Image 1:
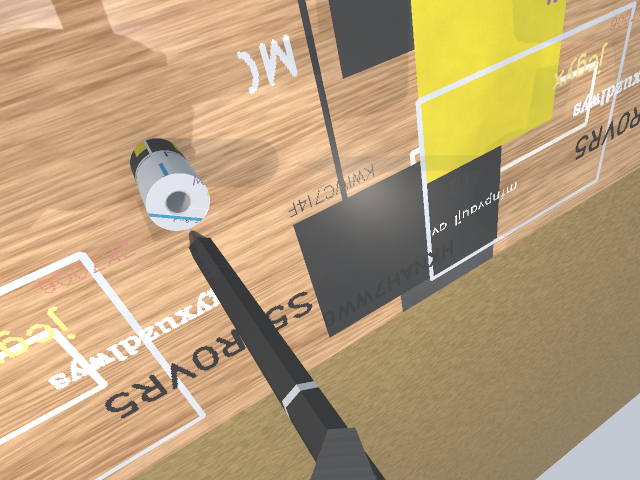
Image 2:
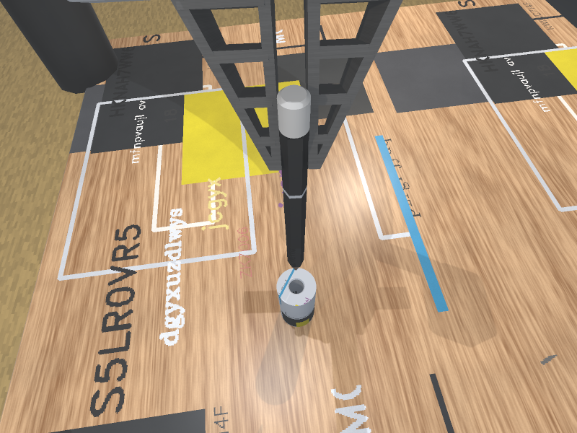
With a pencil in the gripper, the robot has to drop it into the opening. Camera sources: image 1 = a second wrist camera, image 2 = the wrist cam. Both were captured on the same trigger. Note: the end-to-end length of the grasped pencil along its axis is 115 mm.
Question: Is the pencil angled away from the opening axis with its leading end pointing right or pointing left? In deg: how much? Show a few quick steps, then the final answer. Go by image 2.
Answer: Leading end at (295, 269)
50 mm back along its center line: (295, 225)
If it were straight, that would be at (293, 220)
The difference has a component of 1.5 px right
At about 2.55 px/mm, that's 1.5 / 2.55 = 0.6 mm
Its back end leans asin(0.6 / 50) = 1° that way, so its leading end points left
Answer: 1 degree left
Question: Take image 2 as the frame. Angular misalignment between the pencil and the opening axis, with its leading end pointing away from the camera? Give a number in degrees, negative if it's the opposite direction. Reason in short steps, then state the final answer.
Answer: Leading end at (295, 269)
50 mm back along its center line: (295, 225)
If it were straight, that would be at (293, 220)
The difference has a component of 5.1 px toward the camera
At about 2.2 px/mm, that's 5.1 / 2.2 = 2.3 mm
Its back end leans asin(2.3 / 50) = 3° that way, so its leading end points away from the camera
Answer: 3
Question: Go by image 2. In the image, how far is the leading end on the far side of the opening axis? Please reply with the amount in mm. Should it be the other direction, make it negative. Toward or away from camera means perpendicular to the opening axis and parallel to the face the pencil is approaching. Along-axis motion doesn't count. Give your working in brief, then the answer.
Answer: Image 2: leading end at (295, 269), opening at (296, 286)
Image 1: leading end at (189, 229), opening at (179, 202)
Let g be the gap along the axis, d the offset away from image 2's camera, and s the offset to the right in image 2
s ≈ 0.1 mm
In image 2 it looks 8.3 mm out along the axis: 0.35 g + 0.94 d = 8.3
In image 1 it looks 8.9 mm out along the axis: 0.43 g - 0.11 d - 0.9 s = 8.9
Solving: g = 21.2 mm, d = 1.0 mm
Answer: 1.0
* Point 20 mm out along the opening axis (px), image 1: (192, 227)
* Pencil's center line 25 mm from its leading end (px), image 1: (214, 266)
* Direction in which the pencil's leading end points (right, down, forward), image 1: [-0.51, -0.43, 0.75]
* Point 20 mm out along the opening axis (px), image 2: (295, 272)
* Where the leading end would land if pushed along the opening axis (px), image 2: (296, 284)
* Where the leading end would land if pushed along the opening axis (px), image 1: (176, 203)
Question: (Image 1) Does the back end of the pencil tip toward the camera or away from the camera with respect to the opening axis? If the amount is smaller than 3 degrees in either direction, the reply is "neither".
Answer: neither
